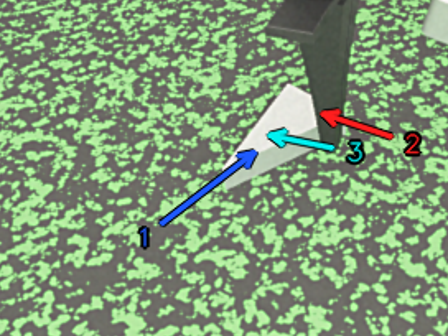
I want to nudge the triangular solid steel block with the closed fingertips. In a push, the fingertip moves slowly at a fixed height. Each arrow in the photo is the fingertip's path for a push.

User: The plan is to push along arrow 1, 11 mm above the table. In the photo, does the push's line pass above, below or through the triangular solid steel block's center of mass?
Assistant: Through it

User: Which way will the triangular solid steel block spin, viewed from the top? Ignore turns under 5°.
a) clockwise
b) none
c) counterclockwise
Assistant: b
